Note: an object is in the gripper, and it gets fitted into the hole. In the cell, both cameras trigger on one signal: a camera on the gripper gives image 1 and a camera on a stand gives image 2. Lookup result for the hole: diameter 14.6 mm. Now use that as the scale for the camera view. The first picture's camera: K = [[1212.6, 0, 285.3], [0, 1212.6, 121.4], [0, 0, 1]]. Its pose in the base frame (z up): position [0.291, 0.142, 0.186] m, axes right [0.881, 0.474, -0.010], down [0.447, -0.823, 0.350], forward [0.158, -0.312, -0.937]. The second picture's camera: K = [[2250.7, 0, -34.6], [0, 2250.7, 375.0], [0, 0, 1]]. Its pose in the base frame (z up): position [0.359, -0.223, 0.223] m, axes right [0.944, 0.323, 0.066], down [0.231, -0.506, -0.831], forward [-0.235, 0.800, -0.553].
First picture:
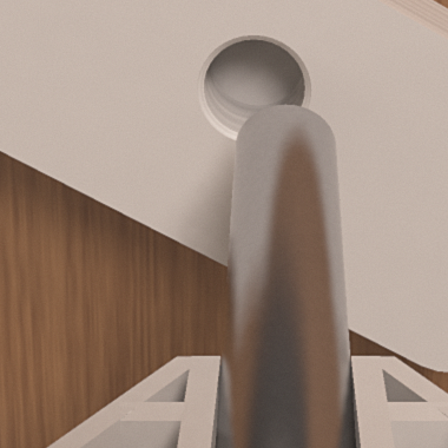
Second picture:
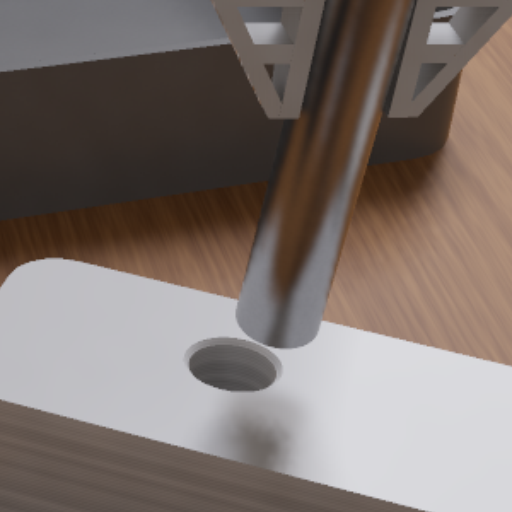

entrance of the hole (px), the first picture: (254, 90)
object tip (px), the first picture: (285, 148)
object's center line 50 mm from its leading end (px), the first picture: (285, 414)
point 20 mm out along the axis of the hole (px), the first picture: (248, 141)
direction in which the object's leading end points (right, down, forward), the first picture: [0.00, -0.51, 0.86]
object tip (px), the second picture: (277, 319)
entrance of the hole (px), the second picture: (233, 364)
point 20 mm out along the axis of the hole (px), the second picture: (249, 259)
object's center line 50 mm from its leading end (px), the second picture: (346, 67)
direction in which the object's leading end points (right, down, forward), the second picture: [-0.10, 0.72, 0.69]
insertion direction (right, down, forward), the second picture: [-0.07, 0.83, 0.55]
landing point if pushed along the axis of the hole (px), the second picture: (267, 378)
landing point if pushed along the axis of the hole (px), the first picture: (286, 119)

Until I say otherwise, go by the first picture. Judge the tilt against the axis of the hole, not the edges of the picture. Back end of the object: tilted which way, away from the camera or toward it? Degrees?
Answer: Away from the camera, 10°

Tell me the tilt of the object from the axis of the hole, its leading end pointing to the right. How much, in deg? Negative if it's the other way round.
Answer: -1

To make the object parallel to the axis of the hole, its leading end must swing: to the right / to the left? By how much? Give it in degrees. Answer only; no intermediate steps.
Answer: right, 1 degree

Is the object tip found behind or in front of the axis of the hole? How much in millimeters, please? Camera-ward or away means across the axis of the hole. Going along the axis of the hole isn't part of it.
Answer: behind, 4.1 mm

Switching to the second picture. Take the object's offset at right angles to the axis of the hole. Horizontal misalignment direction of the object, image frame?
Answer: right

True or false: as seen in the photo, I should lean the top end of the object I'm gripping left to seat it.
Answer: True

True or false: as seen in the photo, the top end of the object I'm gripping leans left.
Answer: False

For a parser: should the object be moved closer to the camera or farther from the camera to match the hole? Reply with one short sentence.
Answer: It should be moved farther from the camera.
